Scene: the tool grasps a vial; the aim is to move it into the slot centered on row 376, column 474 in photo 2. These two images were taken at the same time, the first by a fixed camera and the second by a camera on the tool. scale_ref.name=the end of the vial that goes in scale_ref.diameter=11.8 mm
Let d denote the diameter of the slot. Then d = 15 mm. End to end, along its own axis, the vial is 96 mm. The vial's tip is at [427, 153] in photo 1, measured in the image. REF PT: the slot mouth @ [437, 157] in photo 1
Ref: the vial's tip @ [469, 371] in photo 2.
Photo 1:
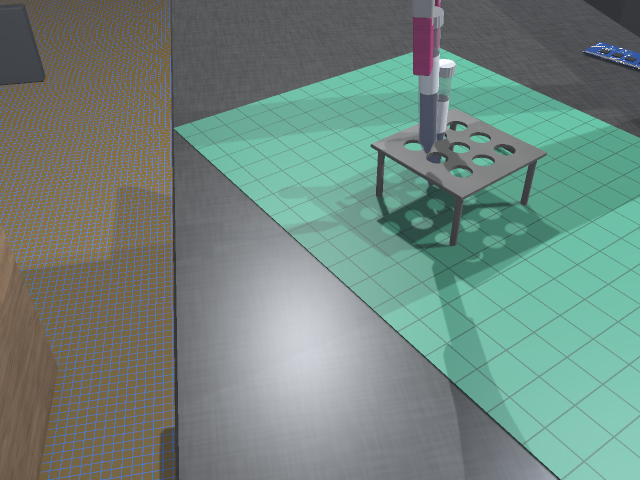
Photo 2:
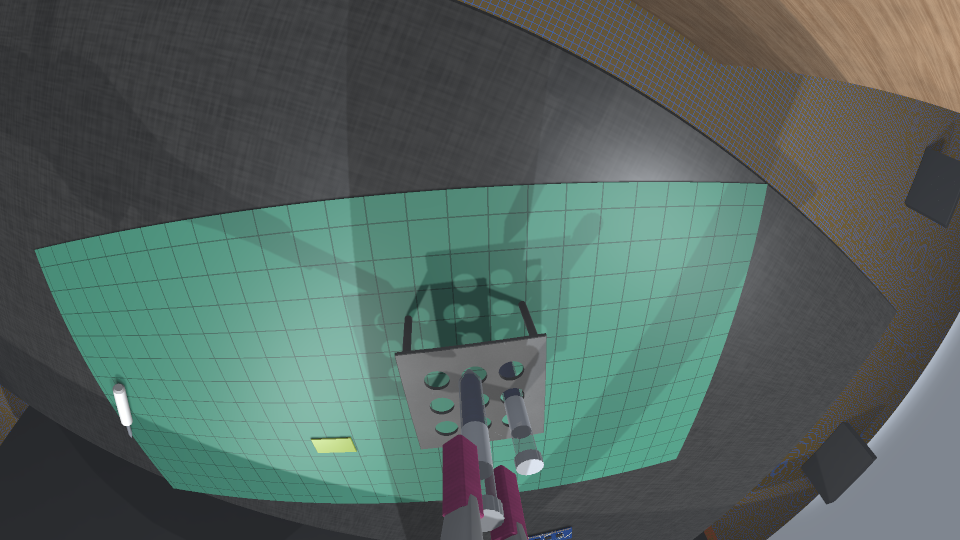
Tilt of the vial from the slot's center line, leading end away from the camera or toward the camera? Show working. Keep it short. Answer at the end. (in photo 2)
Leading end at [469, 371]
50 mm back along its center line: [474, 434]
If it were straight, that would be at [479, 444]
The difference has a component of 9.3 px toward the camera
At about 1.38 px/mm, that's 9.3 / 1.38 = 6.7 mm
Its back end leans asin(6.7 / 50) = 8° that way, so its leading end points away from the camera
Answer: Away
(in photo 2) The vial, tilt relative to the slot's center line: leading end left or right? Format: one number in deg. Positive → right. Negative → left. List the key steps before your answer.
Leading end at [469, 371]
50 mm back along its center line: [474, 434]
If it were straight, that would be at [479, 444]
The difference has a component of 3.1 px left
At about 2.29 px/mm, that's 3.1 / 2.29 = 1.4 mm
Its back end leans asin(1.4 / 50) = 2° that way, so its leading end points right
Answer: 2
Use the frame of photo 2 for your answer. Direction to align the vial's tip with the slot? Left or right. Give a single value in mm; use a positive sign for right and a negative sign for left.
2.5
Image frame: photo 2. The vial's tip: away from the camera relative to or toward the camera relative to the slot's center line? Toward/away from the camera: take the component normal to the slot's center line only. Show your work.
Photo 2: leading end at [469, 371], slot at [474, 376]
Photo 1: leading end at [427, 153], slot at [437, 157]
Let g be the gap along the axis, d the offset away from photo 2's camera, and s the offset to the right in photo 2
s ≈ -2.5 mm
In photo 2 it looks -3.2 mm out along the axis: 0.68 g + 0.73 d + 0.01 s = -3.2
In photo 1 it looks -6.7 mm across the axis (right is positive): 0.64 d - 0.77 s = -6.7
Solving: g = 9.8 mm, d = -13.5 mm
Answer: Toward
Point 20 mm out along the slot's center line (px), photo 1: [440, 131]
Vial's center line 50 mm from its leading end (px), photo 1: [428, 86]
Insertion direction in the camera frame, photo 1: [0.01, 0.78, 0.62]
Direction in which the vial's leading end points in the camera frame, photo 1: [0.10, 0.71, 0.70]
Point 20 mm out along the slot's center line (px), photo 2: [478, 400]
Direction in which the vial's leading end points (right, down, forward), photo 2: [-0.07, -0.34, 0.94]
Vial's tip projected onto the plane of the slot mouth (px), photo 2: [467, 359]
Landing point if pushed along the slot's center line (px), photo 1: [425, 166]
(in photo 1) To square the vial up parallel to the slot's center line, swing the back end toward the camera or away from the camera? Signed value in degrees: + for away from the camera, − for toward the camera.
7
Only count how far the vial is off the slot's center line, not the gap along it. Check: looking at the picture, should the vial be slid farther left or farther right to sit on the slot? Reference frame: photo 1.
Farther right
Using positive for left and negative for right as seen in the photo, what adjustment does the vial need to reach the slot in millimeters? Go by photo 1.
-6.8 mm
